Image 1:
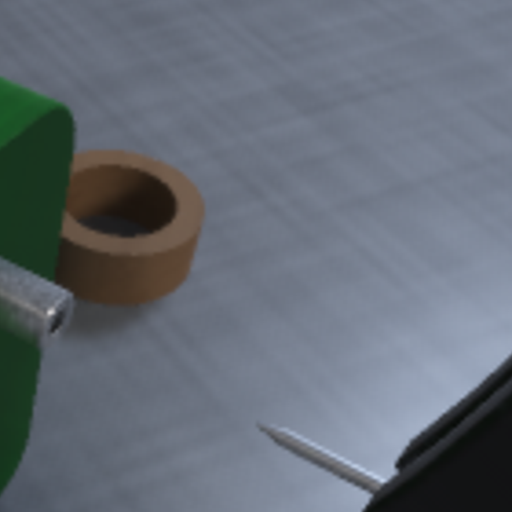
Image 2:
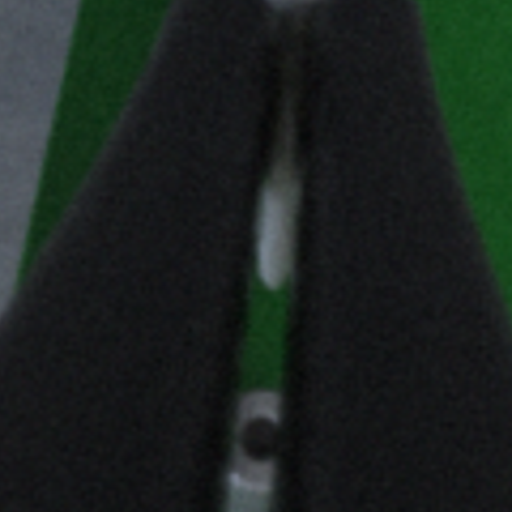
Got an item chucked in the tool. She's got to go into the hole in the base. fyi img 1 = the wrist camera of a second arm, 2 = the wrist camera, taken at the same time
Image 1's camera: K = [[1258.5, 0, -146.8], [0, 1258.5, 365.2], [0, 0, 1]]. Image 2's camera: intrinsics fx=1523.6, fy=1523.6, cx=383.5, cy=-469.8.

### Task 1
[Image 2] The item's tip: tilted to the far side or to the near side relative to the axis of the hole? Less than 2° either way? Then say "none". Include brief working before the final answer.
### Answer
If it were straight, the item would be seen about 25° from end-on
It's seen about 25° from end-on
Its tail end leans 25 - 25 = 0°
=> none
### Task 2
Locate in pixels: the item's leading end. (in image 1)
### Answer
[256, 423]
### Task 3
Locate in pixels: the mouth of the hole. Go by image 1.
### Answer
[58, 322]
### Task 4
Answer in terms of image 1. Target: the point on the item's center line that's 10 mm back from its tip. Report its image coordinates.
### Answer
[347, 470]
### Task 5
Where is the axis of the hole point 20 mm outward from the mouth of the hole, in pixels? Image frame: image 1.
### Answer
[218, 406]
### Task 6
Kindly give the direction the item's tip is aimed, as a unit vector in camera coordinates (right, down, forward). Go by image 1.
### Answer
[-0.77, -0.46, 0.44]
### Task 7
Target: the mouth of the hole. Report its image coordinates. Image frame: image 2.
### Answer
[262, 436]
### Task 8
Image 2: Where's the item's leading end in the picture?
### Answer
[272, 288]
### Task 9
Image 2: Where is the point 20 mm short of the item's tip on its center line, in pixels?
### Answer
[286, 128]
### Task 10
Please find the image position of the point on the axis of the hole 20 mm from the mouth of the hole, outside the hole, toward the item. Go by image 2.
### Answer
[274, 318]
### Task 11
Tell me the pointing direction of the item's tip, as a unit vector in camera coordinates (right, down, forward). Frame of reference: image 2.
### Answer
[-0.09, 0.78, 0.62]
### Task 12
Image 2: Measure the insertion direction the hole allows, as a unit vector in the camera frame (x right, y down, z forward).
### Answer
[-0.09, 0.77, 0.63]
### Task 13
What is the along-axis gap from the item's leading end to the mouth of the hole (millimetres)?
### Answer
24.2
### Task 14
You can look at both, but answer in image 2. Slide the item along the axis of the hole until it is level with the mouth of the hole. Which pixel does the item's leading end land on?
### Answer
[258, 436]
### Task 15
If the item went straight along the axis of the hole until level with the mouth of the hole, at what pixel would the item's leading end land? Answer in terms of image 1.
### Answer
[60, 321]
